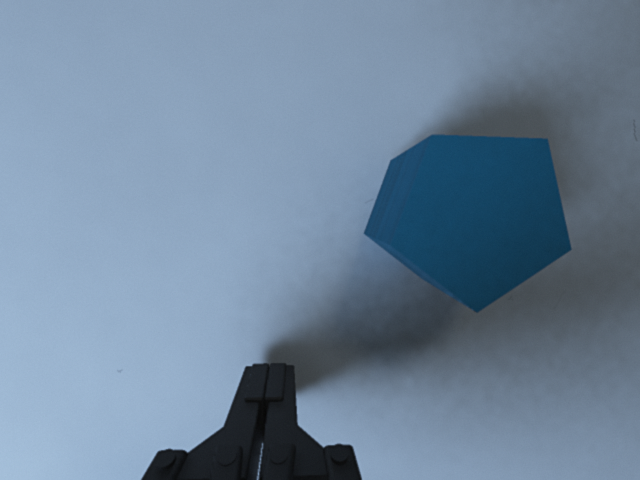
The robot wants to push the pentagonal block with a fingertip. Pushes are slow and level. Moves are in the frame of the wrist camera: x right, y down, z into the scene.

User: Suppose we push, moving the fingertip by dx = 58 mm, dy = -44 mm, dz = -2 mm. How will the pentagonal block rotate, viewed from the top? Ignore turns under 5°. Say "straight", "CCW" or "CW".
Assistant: CCW

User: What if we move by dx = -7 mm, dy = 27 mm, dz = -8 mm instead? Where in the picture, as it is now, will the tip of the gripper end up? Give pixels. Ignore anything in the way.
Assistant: [248, 473]
